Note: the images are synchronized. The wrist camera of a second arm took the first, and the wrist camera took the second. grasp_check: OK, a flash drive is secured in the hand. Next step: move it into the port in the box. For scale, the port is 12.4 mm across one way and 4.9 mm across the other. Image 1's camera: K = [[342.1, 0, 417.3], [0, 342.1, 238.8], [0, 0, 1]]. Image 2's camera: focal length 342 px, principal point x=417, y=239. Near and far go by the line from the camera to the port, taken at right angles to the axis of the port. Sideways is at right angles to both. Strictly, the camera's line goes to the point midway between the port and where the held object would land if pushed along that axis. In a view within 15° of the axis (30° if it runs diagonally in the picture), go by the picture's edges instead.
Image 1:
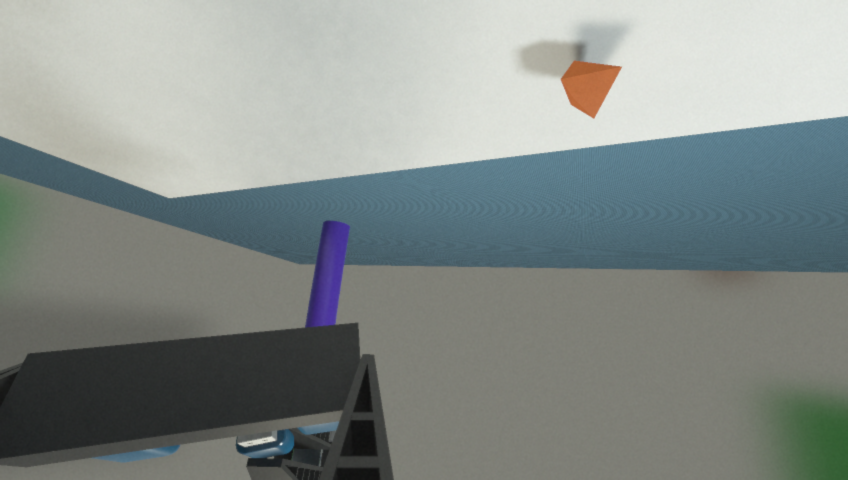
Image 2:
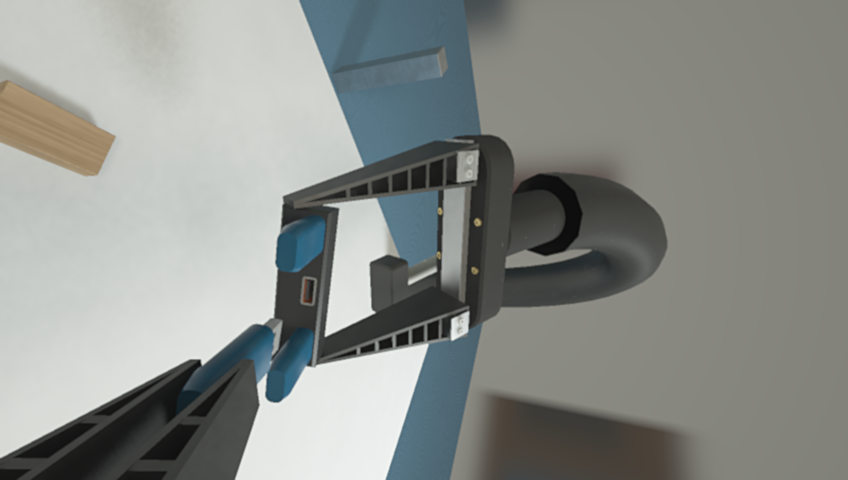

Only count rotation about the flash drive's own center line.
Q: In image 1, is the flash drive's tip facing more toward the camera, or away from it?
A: toward

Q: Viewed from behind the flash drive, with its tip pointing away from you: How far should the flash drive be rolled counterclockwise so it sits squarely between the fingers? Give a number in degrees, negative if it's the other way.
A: 12.7

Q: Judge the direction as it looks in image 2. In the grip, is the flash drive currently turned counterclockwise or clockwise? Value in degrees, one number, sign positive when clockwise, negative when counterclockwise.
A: 12.7
